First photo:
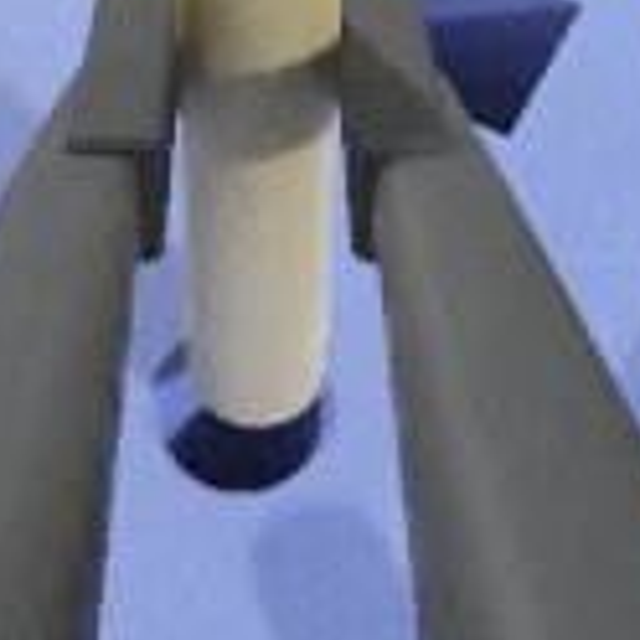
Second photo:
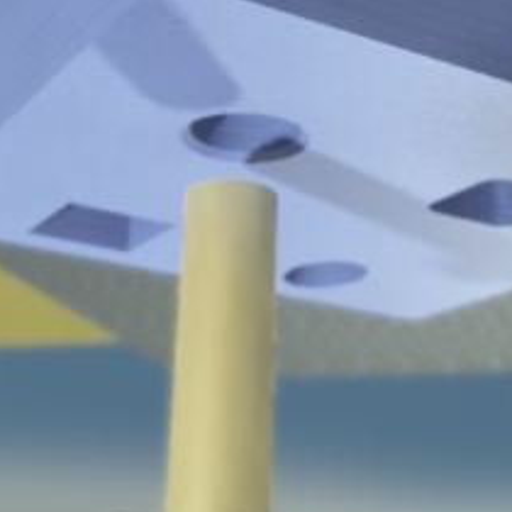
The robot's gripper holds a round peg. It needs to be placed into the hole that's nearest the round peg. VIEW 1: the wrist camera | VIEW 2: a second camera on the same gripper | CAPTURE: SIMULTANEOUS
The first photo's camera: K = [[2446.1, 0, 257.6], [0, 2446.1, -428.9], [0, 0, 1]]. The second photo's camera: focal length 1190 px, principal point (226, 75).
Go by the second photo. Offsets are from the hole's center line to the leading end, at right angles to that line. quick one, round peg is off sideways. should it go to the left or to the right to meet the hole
to the right
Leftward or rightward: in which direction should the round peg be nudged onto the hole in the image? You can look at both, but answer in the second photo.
Rightward
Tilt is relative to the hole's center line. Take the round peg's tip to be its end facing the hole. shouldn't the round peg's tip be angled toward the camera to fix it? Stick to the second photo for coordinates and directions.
yes
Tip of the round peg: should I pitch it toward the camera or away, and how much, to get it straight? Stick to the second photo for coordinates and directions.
Toward, 2.1°
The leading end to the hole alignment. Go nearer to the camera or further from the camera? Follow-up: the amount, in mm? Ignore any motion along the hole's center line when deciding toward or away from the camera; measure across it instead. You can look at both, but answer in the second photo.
Nearer, 0.2 mm
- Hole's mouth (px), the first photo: (241, 408)
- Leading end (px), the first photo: (257, 361)
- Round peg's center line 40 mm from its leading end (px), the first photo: (257, 83)
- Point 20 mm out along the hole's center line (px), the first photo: (240, 278)
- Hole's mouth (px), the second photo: (244, 139)
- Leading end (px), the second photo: (231, 196)
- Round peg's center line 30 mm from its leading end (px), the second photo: (220, 461)
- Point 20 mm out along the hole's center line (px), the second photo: (238, 303)
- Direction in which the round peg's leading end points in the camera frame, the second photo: [0.04, -0.89, 0.46]
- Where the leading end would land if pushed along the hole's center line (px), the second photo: (234, 139)
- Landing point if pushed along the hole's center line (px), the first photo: (257, 406)
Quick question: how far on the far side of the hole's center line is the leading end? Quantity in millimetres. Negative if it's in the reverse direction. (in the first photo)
0.2
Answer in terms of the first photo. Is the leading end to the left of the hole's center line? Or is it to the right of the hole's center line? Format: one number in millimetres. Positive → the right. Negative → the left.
1.3
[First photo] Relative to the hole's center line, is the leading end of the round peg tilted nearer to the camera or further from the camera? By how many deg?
Further, 2.1°
